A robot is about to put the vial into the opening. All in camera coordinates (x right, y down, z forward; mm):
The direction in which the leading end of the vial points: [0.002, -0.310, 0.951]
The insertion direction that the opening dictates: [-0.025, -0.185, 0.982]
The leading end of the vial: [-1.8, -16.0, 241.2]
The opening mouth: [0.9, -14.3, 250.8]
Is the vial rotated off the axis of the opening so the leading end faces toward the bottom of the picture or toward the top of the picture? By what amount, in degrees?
7° up
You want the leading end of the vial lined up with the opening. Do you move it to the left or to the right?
right
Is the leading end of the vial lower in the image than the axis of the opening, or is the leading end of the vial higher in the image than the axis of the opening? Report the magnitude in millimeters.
3 mm higher
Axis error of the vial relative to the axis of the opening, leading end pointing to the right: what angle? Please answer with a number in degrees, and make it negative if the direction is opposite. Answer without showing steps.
2
